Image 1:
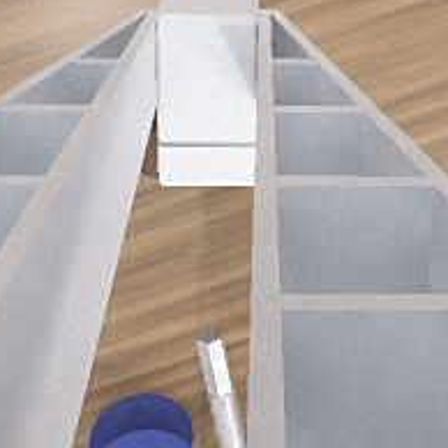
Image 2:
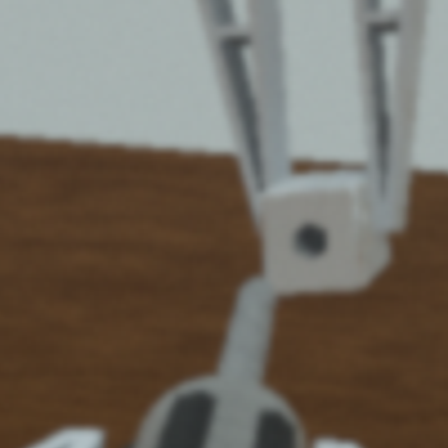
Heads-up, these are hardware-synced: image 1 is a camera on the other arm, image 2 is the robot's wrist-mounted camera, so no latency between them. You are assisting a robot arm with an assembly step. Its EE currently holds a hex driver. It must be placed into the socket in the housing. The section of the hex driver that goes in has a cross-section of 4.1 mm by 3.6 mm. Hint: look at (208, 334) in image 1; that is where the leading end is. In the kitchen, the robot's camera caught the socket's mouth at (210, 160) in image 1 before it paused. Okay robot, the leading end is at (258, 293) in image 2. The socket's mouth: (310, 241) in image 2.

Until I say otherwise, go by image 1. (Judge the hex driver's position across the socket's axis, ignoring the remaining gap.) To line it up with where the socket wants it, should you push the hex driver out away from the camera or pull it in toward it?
Pull in

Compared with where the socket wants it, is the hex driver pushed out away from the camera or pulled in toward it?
Pushed out

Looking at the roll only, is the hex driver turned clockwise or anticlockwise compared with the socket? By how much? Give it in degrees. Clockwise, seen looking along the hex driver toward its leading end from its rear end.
Hard to tell from this view: probably between 8° clockwise and 25° anticlockwise. I'd look again from closer, or from another side.

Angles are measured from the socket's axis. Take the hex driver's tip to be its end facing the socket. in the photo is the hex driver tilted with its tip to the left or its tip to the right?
left

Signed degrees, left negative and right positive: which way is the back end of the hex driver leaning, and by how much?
+10°

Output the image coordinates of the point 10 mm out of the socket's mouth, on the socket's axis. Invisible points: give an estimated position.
(211, 223)

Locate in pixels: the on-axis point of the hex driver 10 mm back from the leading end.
(220, 387)

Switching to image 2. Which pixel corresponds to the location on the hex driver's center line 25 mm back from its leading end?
(248, 340)

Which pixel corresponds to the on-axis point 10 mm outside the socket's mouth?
(295, 252)

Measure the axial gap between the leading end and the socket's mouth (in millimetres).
30.0

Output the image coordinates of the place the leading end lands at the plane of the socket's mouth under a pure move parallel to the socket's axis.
(307, 256)

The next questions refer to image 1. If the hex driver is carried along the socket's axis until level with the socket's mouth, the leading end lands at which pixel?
(207, 153)
